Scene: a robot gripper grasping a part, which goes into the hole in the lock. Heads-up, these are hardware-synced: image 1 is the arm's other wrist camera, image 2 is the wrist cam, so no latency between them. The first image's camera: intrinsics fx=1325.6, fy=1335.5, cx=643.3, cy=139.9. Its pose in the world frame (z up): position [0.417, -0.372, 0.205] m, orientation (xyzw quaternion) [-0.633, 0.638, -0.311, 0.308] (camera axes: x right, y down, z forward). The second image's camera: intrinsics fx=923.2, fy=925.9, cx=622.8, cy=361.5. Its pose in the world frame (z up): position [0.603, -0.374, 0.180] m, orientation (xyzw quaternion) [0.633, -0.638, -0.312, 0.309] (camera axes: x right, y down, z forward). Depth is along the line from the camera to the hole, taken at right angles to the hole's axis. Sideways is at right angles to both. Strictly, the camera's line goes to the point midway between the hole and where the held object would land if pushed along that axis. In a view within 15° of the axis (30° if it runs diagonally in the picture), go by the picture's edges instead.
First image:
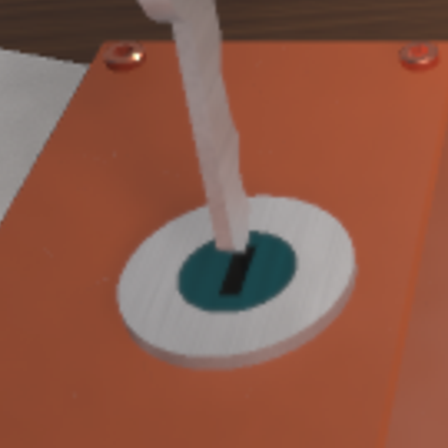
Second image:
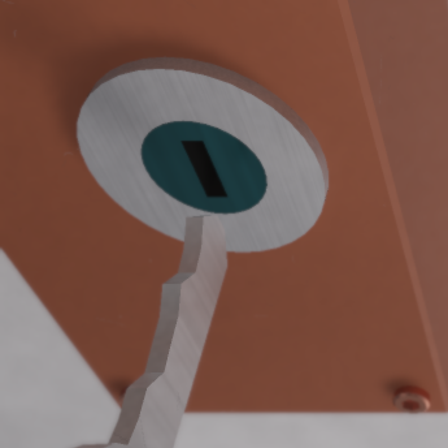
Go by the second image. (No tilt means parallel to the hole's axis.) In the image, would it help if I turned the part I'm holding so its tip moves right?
Yes

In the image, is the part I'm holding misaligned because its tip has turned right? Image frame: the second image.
No

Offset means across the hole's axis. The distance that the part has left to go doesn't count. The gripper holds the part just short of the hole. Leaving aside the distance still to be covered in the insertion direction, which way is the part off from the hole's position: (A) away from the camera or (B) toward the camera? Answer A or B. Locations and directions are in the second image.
A

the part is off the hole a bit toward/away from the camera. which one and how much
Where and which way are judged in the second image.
away, 1 mm

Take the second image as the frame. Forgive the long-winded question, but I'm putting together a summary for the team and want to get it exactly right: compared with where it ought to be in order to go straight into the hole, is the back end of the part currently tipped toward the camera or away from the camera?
Toward

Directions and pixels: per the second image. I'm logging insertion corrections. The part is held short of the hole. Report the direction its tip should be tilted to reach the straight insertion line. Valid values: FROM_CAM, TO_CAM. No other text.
TO_CAM
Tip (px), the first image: (237, 244)
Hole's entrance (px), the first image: (237, 270)
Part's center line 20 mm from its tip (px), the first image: (211, 102)
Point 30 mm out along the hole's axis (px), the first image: (183, 60)
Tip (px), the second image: (213, 223)
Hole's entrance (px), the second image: (205, 169)
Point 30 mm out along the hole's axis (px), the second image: (119, 375)
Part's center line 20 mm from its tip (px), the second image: (168, 360)
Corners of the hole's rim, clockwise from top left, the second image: (180, 140), (203, 140), (228, 197), (207, 197)
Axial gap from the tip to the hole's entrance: 6 mm
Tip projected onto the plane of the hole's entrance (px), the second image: (227, 185)
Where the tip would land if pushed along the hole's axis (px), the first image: (248, 285)
